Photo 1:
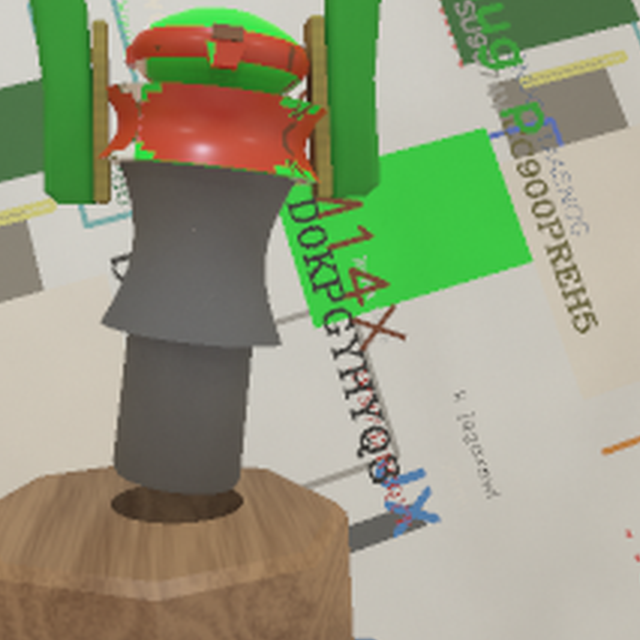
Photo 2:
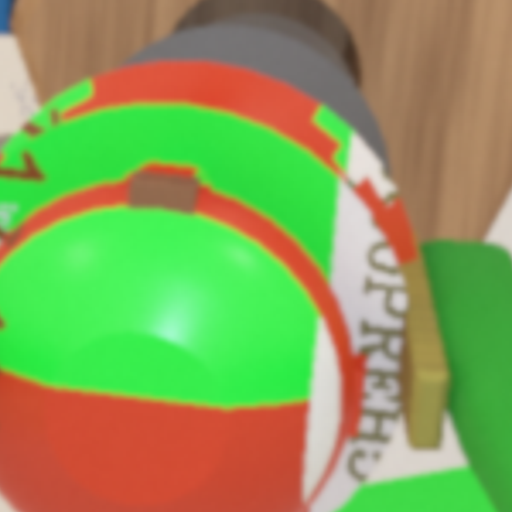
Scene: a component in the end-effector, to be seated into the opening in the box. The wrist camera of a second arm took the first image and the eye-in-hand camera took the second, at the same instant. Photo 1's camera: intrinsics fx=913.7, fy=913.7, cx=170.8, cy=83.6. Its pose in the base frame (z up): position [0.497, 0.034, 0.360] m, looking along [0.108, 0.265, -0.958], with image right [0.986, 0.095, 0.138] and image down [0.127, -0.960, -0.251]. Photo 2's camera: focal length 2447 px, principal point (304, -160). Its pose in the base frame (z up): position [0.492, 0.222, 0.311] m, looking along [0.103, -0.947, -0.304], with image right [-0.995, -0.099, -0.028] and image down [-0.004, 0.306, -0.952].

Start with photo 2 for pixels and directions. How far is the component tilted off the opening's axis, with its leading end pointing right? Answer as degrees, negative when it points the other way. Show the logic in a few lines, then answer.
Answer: Leading end at (260, 108)
50 mm back along its center line: (179, 311)
If it were straight, that would be at (271, 314)
The difference has a component of 92.5 px left
At about 13.7 px/mm, that's 92.5 / 13.7 = 6.8 mm
Its tail end leans asin(6.8 / 50) = 8° that way, so its leading end points right
Final answer: 8
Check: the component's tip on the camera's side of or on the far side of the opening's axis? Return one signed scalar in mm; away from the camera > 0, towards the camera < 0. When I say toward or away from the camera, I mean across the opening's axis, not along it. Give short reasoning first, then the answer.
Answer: Photo 2: leading end at (260, 108), opening at (260, 78)
Photo 1: leading end at (175, 475), opening at (177, 501)
Let g be the gap along the axis, d the offset away from photo 2's camera, and s the offset to the right in photo 2
s ≈ -0.2 mm
In photo 2 it looks 2.8 mm out along the axis: 0.29 g + 0.96 d = 2.8
In photo 1 it looks 3.5 mm out along the axis: 0.96 g + 0.28 d - 0.05 s = 3.5
Solving: g = 3.1 mm, d = 2.0 mm
Final answer: 2.0
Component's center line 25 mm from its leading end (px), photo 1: (193, 300)
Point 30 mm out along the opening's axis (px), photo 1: (171, 287)
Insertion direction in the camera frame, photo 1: [0.03, 0.99, -0.14]
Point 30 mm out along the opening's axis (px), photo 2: (266, 183)
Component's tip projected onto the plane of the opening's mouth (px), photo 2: (259, 98)
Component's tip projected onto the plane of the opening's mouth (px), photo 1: (176, 497)
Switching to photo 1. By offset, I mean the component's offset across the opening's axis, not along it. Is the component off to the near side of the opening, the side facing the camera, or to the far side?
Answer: far
